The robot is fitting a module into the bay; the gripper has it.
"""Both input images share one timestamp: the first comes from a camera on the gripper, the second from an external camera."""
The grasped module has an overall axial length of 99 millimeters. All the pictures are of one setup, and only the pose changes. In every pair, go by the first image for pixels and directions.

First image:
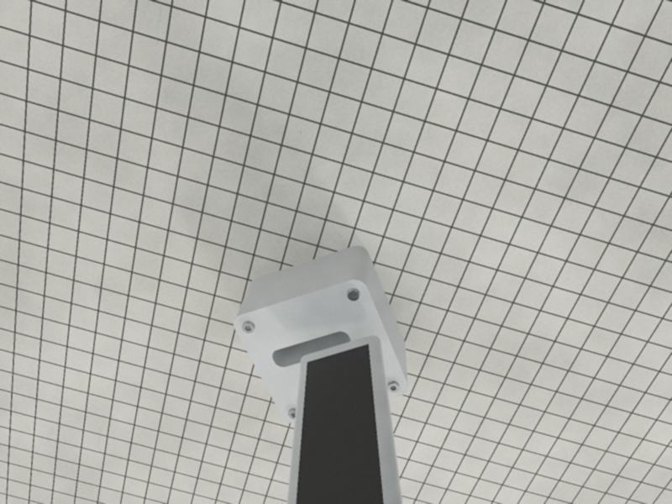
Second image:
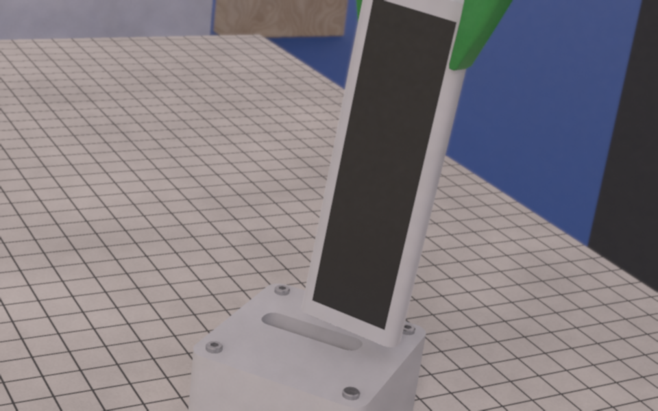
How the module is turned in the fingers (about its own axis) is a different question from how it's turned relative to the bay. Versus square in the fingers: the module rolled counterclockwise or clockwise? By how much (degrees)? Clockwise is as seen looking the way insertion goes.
19° counterclockwise
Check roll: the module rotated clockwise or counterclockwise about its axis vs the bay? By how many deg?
2° clockwise
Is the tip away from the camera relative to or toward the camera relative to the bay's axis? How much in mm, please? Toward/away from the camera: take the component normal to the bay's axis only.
5 mm toward
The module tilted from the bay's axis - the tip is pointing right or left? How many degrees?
4° left

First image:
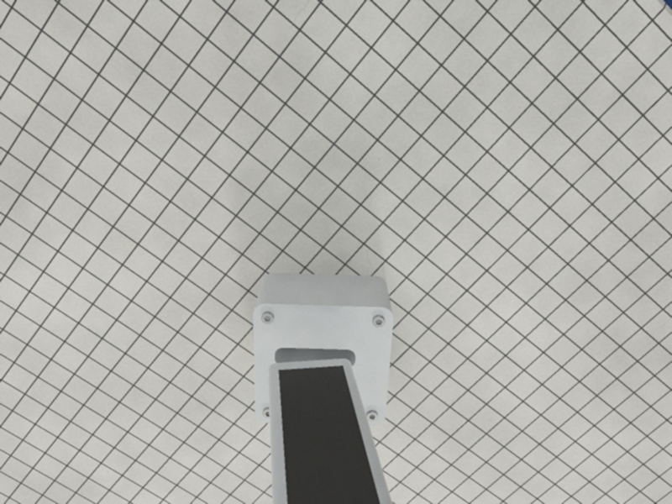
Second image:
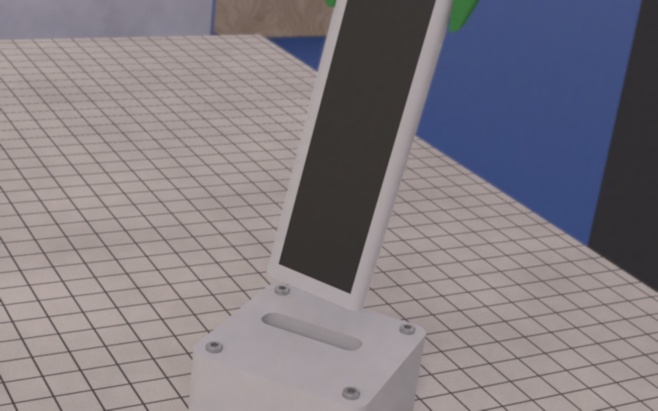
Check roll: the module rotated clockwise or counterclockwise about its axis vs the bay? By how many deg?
2° counterclockwise
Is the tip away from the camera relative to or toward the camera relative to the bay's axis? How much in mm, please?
3 mm toward
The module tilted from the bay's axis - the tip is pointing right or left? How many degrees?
7° left

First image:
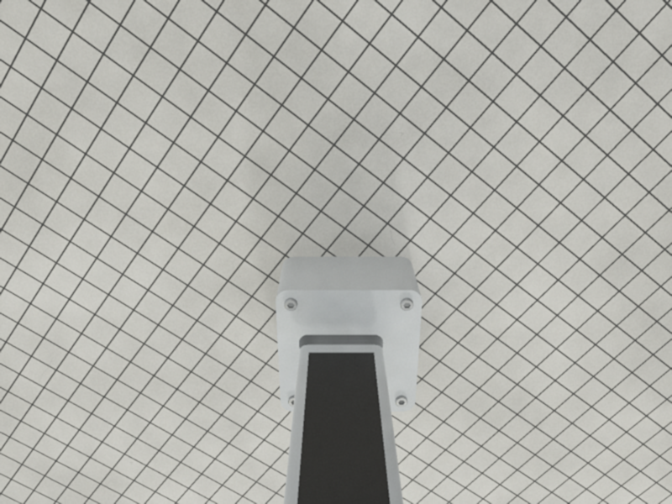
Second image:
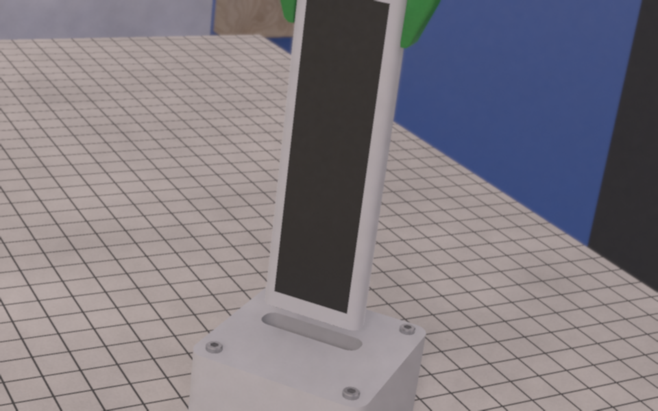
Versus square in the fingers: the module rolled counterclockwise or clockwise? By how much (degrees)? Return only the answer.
0°
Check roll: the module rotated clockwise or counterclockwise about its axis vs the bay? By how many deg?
0°
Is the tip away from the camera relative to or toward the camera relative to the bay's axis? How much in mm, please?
0 mm
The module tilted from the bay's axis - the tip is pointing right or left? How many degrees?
0°

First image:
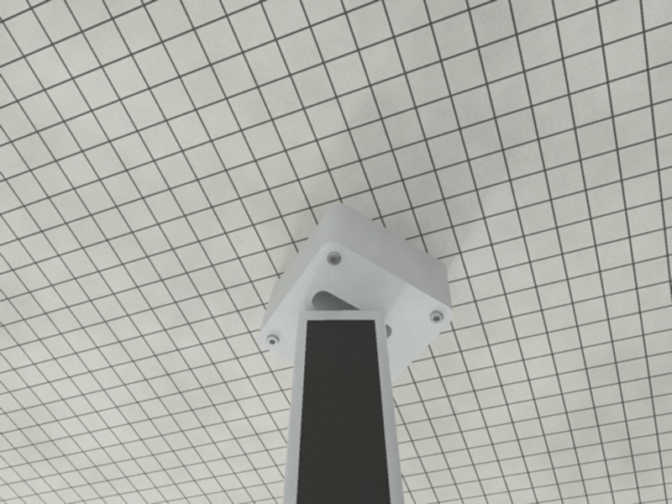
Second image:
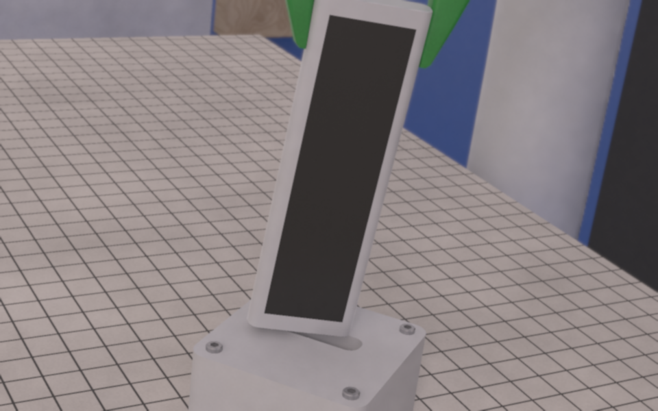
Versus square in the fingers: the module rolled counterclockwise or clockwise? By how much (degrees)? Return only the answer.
0°
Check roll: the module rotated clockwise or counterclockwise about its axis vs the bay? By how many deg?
32° counterclockwise
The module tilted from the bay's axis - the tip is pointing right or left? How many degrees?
5° left

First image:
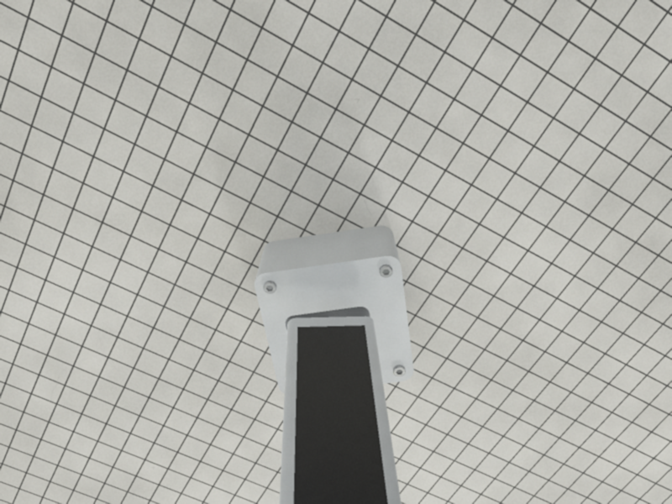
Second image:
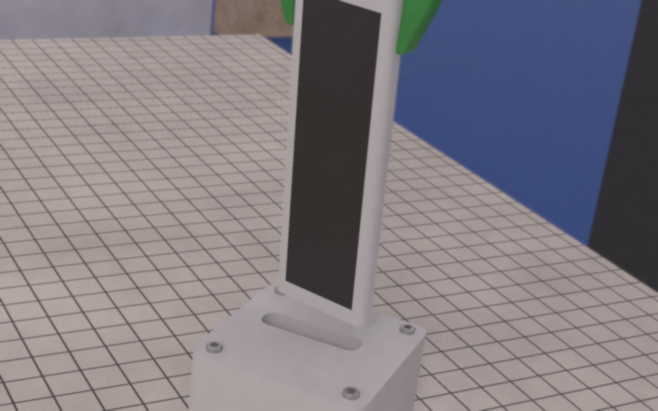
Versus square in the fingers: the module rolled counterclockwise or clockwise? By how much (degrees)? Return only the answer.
0°
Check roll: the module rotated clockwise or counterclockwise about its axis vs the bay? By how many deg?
9° clockwise
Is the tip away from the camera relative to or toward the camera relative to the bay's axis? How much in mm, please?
3 mm toward
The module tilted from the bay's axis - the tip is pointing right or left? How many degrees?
2° left

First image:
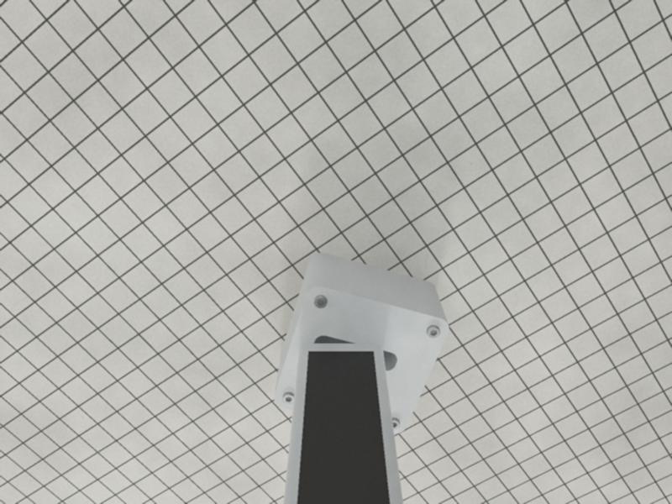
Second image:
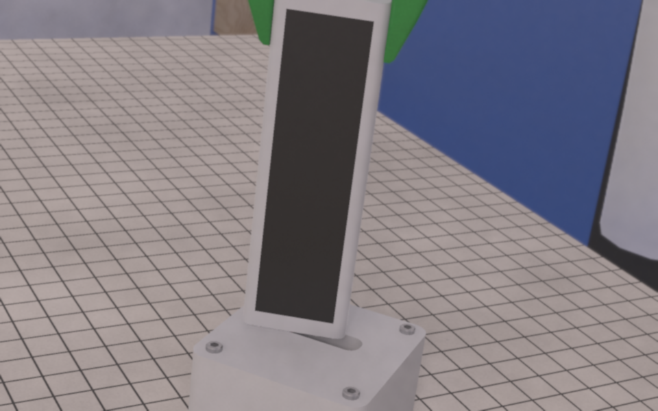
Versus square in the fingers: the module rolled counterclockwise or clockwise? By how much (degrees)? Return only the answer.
0°
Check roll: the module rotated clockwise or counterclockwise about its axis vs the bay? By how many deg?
17° counterclockwise
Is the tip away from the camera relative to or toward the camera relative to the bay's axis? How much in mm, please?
1 mm toward
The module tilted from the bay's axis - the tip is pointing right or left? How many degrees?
0°
